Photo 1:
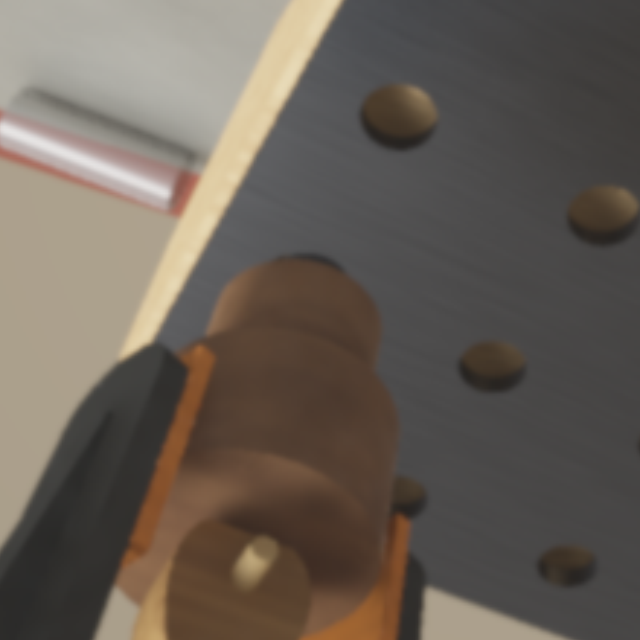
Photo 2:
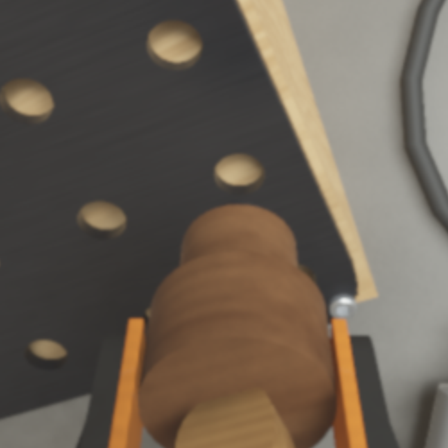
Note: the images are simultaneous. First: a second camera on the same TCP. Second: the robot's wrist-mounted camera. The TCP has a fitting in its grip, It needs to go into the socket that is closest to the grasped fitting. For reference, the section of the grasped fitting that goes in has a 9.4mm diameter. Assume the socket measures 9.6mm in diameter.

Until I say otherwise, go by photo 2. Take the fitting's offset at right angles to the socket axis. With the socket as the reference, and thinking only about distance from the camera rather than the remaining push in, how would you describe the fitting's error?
Closer to the camera than the target
